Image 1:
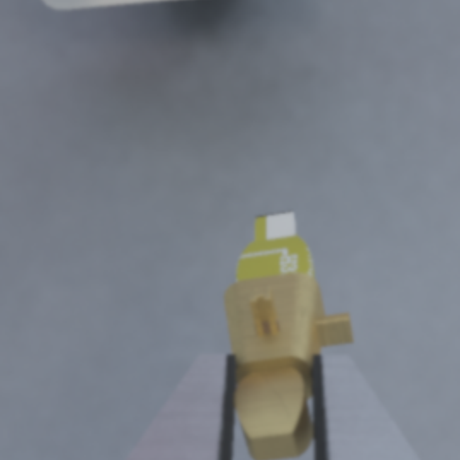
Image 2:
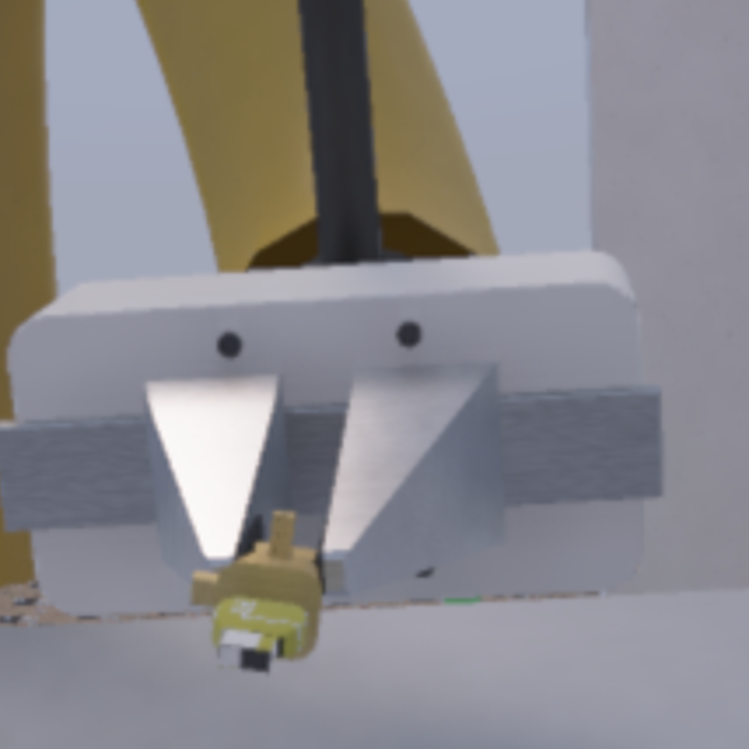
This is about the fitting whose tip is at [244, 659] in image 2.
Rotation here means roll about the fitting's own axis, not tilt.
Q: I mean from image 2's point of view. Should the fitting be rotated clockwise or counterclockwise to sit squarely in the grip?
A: Counterclockwise
